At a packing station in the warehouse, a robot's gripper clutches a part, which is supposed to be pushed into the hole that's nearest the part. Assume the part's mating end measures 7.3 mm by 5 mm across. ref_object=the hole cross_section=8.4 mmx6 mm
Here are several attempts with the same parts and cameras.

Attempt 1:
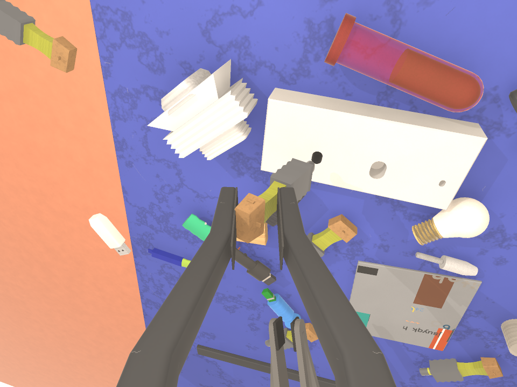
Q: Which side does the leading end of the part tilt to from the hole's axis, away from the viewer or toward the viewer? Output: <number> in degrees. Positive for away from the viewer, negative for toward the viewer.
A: 1

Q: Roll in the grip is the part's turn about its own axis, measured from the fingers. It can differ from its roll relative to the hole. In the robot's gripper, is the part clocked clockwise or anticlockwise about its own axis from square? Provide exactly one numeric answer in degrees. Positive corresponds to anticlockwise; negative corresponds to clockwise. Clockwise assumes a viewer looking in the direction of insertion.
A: -2

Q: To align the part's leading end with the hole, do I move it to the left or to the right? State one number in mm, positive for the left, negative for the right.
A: -2.2

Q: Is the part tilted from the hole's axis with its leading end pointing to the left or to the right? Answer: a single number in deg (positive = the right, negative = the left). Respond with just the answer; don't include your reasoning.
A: 20

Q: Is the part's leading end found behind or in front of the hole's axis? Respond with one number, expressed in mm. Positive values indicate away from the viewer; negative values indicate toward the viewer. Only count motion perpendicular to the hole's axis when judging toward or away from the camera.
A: -0.9

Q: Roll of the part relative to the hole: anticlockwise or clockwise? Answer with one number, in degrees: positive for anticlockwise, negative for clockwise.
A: 4
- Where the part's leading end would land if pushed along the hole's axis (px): (313, 155)

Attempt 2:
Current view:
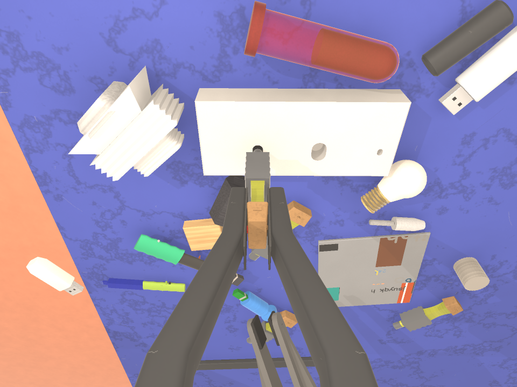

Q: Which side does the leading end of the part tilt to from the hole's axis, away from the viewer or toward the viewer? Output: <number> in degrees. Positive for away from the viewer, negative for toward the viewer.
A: 0

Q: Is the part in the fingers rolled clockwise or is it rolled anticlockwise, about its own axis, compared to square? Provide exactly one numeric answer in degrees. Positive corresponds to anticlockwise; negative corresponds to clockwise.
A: 0

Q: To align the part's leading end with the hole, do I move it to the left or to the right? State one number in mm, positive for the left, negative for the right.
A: 0.0

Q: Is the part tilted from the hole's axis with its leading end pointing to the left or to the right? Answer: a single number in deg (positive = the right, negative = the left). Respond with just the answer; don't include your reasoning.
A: 0

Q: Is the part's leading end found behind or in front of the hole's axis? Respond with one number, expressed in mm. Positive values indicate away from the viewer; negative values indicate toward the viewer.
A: 0.0

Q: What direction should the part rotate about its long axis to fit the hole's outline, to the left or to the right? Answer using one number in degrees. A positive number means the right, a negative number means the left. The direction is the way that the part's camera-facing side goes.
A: 0
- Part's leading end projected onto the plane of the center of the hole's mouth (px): (257, 151)

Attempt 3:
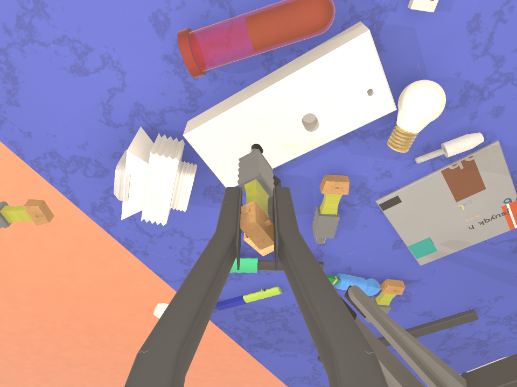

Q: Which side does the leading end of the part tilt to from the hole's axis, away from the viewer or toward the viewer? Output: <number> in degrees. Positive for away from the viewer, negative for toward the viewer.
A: 0

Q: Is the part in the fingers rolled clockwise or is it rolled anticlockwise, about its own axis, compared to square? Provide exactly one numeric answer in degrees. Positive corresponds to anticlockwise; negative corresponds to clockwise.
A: 31

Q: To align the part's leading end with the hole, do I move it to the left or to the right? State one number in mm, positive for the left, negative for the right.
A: -0.8

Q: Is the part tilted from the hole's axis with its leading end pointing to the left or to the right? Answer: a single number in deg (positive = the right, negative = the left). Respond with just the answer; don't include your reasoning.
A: -1

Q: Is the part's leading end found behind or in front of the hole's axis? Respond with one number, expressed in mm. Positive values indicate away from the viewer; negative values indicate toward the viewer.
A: -4.0

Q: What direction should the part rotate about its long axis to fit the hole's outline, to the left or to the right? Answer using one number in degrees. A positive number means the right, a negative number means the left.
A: 1
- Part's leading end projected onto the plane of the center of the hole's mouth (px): (255, 143)

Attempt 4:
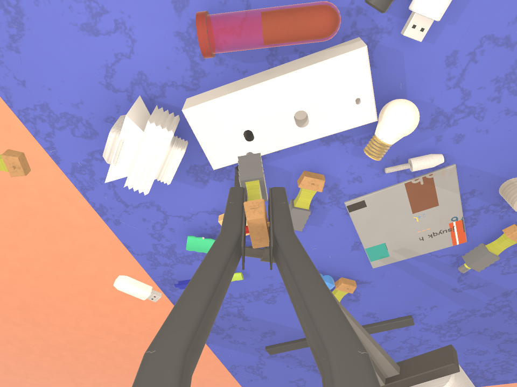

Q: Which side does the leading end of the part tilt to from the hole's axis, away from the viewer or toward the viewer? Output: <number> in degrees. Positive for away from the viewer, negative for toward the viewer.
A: 3

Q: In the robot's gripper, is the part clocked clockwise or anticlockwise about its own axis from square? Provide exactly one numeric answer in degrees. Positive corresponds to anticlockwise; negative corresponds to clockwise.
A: 9

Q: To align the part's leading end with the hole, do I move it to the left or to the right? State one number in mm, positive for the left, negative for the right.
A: 1.4

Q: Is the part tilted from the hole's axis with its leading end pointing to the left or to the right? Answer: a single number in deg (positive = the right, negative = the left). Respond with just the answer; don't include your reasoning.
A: -4

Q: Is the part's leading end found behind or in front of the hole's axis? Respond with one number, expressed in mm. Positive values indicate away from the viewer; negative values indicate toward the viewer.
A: -2.5

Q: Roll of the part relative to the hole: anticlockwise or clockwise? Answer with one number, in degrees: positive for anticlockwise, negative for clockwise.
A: -11
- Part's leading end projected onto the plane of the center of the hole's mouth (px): (251, 132)

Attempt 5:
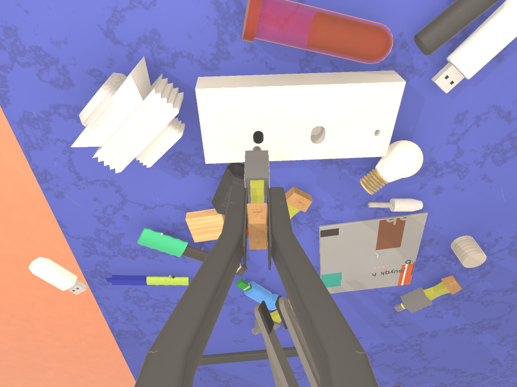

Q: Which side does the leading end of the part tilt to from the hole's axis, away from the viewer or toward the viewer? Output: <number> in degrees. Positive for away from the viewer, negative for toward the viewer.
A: -2

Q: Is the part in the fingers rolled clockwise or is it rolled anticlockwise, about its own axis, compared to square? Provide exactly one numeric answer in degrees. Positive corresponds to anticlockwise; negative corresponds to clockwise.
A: 2

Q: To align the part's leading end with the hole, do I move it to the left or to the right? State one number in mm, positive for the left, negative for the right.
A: -1.5

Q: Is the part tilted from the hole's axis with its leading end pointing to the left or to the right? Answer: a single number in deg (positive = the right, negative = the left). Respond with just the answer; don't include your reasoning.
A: 2

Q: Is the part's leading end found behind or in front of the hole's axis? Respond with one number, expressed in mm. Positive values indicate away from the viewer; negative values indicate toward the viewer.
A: 2.9

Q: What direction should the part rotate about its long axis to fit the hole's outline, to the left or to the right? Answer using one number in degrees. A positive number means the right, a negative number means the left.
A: 0
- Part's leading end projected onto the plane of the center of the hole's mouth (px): (256, 141)

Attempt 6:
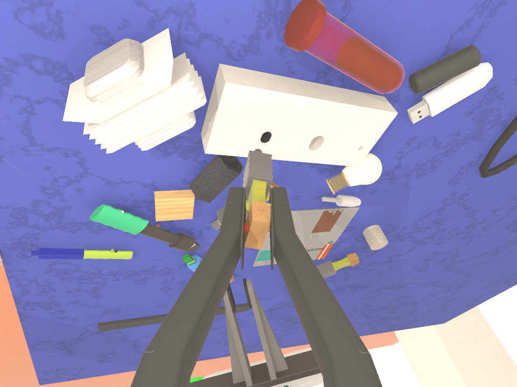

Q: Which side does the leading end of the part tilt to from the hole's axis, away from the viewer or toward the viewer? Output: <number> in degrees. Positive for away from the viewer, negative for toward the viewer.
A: 15

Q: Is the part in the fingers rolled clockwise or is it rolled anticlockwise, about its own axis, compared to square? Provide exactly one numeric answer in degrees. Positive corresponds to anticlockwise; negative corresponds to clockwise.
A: -13

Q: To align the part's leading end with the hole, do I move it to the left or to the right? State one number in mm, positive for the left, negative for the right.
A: -7.8

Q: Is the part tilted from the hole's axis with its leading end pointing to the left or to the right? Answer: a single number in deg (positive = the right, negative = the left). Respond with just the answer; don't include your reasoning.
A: 10

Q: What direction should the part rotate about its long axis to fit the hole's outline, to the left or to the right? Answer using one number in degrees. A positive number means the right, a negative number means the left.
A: 5
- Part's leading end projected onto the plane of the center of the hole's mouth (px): (253, 141)

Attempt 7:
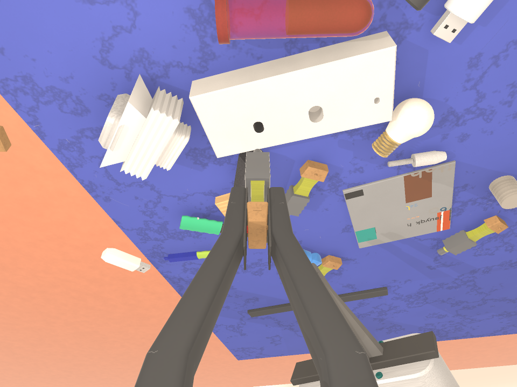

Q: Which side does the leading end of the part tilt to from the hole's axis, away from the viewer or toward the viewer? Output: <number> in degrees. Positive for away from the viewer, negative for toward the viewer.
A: 9

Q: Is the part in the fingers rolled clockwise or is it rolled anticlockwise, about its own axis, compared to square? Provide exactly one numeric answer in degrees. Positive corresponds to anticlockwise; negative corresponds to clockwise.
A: 0

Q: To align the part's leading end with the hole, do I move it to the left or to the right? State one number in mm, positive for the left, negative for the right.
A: -1.2

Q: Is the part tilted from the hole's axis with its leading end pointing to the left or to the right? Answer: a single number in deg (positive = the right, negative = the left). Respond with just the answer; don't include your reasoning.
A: 1

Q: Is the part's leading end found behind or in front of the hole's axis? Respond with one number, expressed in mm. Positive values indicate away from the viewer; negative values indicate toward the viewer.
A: 1.7

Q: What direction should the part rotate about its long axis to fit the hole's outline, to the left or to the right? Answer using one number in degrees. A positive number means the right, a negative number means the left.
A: -15
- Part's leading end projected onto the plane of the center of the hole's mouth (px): (256, 129)

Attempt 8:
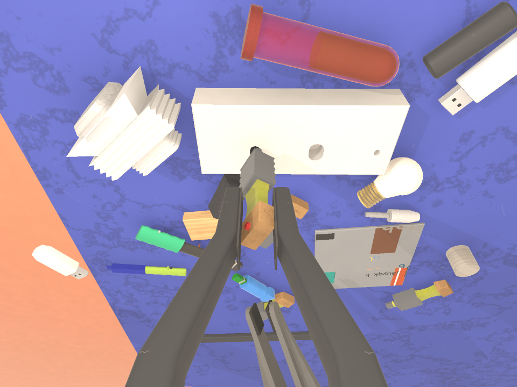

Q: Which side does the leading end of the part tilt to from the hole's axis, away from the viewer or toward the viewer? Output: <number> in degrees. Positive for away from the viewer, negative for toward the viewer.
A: 5

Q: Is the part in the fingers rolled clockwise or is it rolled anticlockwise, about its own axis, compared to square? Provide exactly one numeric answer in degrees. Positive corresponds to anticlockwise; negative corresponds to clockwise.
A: -30

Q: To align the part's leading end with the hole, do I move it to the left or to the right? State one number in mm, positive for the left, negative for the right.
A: 1.1

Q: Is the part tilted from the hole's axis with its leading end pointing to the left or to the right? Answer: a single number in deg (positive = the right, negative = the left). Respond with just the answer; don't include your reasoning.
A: 0

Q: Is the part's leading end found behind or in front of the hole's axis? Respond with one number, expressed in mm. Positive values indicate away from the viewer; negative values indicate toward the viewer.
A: -1.5

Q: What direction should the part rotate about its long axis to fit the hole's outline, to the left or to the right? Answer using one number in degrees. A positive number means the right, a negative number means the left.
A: -30
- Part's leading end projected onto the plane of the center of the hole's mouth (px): (257, 150)
